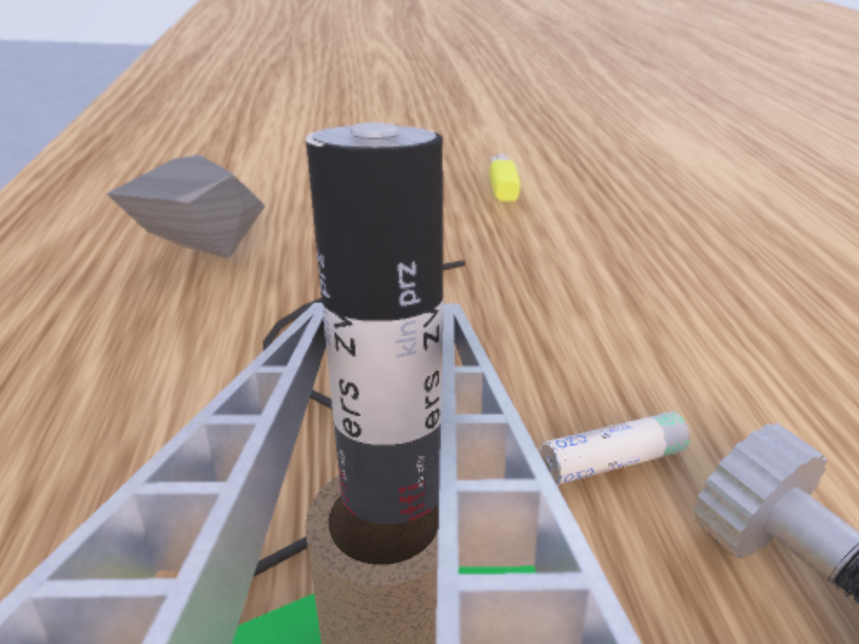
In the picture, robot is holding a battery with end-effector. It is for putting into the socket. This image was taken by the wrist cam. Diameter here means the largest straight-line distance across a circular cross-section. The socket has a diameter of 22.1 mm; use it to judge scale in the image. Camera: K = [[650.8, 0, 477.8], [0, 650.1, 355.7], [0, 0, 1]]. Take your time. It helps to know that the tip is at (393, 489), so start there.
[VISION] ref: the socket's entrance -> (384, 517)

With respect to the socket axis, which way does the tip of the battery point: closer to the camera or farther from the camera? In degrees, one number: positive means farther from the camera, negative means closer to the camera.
-9
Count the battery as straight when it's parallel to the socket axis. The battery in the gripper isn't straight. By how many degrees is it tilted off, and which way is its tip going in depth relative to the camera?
9°, tip toward the camera
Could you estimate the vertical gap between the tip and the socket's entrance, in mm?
1.6
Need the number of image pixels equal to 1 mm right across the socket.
5.1
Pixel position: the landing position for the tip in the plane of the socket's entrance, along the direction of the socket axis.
(393, 495)
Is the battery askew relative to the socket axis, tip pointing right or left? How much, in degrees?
1° right
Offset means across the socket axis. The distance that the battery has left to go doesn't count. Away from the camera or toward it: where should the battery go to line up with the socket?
Toward it
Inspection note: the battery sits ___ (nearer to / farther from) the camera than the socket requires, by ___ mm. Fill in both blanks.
Farther from, 5.8 mm
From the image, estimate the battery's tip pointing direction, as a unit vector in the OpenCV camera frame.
[-0.02, 0.88, 0.47]
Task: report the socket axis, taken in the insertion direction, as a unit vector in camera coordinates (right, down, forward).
[-0.07, 0.80, 0.60]
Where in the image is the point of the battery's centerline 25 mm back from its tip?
(387, 385)
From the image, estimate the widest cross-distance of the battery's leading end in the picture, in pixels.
103
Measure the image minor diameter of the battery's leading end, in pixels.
66
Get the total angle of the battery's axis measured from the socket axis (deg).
9
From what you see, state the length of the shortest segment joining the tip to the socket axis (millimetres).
6.0
